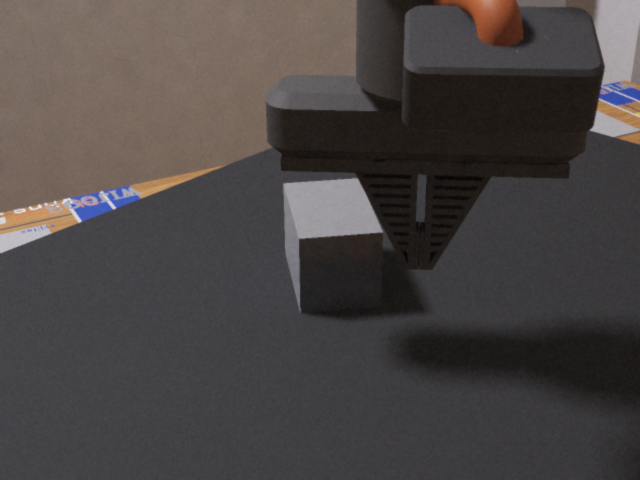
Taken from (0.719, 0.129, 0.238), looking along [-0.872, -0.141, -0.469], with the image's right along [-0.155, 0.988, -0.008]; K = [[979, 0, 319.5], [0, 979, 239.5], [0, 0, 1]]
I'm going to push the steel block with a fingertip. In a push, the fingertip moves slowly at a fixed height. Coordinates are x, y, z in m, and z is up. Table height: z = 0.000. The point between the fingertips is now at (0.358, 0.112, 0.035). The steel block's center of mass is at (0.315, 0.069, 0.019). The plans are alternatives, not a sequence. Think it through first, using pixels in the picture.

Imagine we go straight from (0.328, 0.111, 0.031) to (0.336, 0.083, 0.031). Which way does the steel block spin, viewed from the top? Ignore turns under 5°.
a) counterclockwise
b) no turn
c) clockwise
Center of mass: (330, 243)
Path: (419, 238) to (356, 243)
Looking along the push, its line passes 0.024 m left of the center of mass.
Pushing on the left turns it clockwise.
Answer: c

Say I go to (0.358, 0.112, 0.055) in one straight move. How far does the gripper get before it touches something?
Path of the gripper's tip: (418, 264) to (420, 222)
Height above the table: 0.035 m to 0.055 m
Nothing is in the way.
Answer: All the way

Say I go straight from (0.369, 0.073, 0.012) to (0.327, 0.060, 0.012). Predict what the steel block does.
Center of mass: (330, 243)
Path: (322, 317) to (308, 267)
Looking along the push, its line passes 0.012 m left of the center of mass.
Pushing on the left turns it clockwise.
Answer: It slides, and turns clockwise by about 15° (seen from above).

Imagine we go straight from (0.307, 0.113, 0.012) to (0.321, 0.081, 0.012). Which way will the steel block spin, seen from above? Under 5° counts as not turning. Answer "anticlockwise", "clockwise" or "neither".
Center of mass: (330, 243)
Path: (426, 254) to (355, 264)
Looking along the push, its line passes 0.011 m left of the center of mass.
Pushing on the left turns it clockwise.
Answer: clockwise

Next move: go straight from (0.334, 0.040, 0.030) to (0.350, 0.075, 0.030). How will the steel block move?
Center of mass: (330, 243)
Path: (262, 236) to (332, 259)
Looking along the push, its line passes 0.029 m right of the center of mass.
Pushing on the right turns it counterclockwise.
Answer: It slides, and turns counterclockwise by about 30° (seen from above).
